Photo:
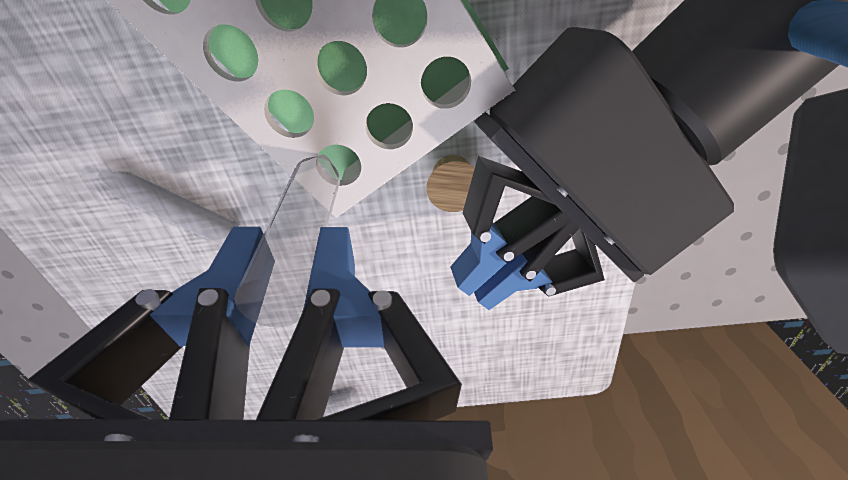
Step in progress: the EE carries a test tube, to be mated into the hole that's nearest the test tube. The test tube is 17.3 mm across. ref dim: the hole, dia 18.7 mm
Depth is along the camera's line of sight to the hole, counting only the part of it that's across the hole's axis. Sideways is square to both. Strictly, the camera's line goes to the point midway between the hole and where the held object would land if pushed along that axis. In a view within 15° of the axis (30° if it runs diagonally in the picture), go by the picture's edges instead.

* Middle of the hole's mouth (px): [338, 165]
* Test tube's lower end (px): [323, 159]
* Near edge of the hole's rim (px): [345, 146]
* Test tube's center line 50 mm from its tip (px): [297, 232]
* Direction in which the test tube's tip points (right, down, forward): [-0.02, -0.61, 0.80]
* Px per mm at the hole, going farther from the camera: 2.2
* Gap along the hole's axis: 0.2 mm
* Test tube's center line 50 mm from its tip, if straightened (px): [296, 228]
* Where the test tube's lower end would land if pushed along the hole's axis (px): [323, 159]
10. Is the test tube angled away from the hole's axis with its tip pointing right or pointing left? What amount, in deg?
Left, 1°
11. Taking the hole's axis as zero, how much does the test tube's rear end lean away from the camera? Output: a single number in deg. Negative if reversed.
1
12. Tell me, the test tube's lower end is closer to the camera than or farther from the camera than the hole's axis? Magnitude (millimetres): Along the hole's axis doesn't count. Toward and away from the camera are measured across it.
Closer, 0.4 mm
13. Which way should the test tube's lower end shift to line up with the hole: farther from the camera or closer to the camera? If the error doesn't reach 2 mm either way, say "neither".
neither
